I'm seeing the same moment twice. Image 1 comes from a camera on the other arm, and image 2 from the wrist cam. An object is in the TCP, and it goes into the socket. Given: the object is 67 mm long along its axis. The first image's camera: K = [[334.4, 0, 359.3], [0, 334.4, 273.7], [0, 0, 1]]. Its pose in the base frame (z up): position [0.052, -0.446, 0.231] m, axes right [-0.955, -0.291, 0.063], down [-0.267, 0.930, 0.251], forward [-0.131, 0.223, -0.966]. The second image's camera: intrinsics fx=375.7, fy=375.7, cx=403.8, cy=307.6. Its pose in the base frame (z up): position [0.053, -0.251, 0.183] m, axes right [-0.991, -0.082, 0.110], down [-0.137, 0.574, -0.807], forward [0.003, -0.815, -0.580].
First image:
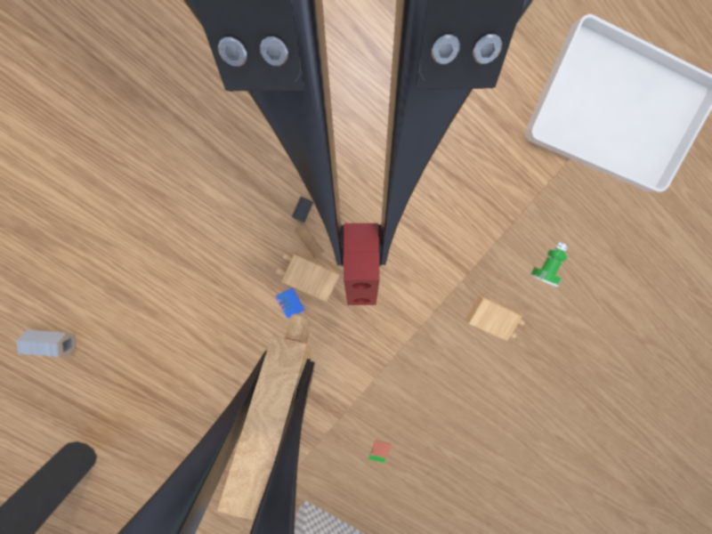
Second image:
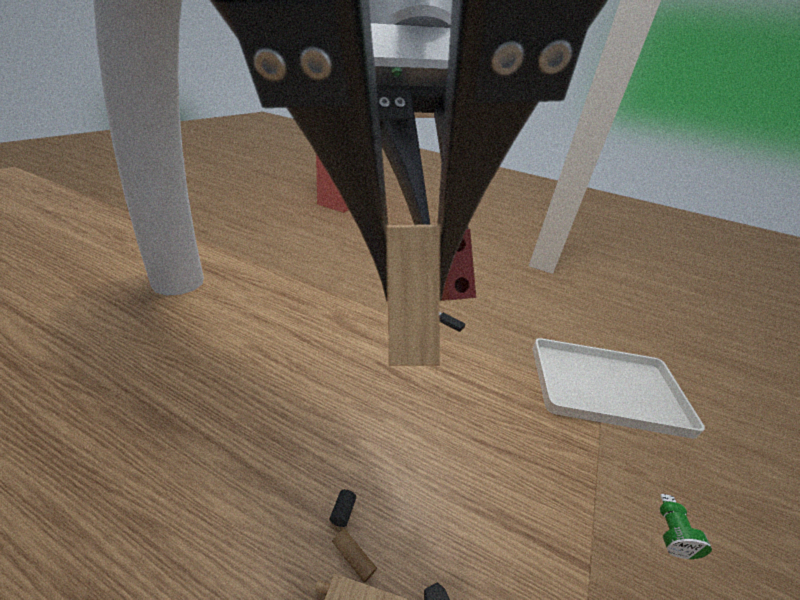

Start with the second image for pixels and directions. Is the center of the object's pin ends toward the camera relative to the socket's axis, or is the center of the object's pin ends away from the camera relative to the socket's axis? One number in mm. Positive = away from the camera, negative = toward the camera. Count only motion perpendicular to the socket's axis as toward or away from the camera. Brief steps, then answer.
The second image: tip at [413, 288], socket at [460, 264]
The first image: tip at [302, 320], socket at [361, 293]
Let g be the gap along the axis, d the offset away from the second image's camera, and s the offset downward in the second image
s ≈ 4.6 mm
In the second image it looks -21.9 mm out along the axis: 0.36 g + 0.93 d - 0.03 s = -21.9
In the first image it looks 11.0 mm out along the axis: 0.95 g - 0.06 d + 0.31 s = 11.0
Solving: g = 8.4 mm, d = -26.6 mm
So: -26.6
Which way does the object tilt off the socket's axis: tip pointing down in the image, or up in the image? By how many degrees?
Up, 1 deg
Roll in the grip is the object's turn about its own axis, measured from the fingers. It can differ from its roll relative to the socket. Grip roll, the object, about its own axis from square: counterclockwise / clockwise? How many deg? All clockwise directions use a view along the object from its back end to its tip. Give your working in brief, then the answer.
Across its tip, its midline runs from [406, 288] to [420, 288]
Square in the fingers, that would run from [406, 288] to [420, 288]
So it's rolled about 0°
So: 0 deg
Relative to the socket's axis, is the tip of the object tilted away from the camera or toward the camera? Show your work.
Tip at [413, 288]
50 mm back along its center line: [413, 293]
If it were straight, that would be at [451, 280]
The difference has a component of 38.7 px toward the camera
At about 3.21 px/mm, that's 38.7 / 3.21 = 12.1 mm
Its back end leans asin(12.1 / 50) = 14° that way, so its tip points away from the camera
So: Away
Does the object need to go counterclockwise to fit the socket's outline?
Yes
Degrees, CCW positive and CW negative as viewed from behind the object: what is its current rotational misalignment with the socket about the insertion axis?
-4°
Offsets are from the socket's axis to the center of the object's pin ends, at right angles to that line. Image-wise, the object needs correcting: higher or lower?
Higher
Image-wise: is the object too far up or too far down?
Too far down
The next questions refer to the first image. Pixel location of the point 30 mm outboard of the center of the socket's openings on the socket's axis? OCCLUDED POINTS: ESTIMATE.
[362, 369]
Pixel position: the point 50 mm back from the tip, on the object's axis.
[266, 446]
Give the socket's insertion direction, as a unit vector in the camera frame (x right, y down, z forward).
[-0.01, -0.93, 0.37]
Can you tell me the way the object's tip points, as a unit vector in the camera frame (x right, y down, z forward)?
[0.23, -0.93, 0.30]
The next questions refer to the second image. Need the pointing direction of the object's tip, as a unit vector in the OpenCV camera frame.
[0.02, -0.08, 1.00]
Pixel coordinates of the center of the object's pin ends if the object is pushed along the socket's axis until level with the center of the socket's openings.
[409, 289]
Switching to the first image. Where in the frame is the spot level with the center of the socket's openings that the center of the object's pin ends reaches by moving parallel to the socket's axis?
[303, 301]
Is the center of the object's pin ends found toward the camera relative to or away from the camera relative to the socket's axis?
Away
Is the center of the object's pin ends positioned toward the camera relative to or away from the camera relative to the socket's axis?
Away
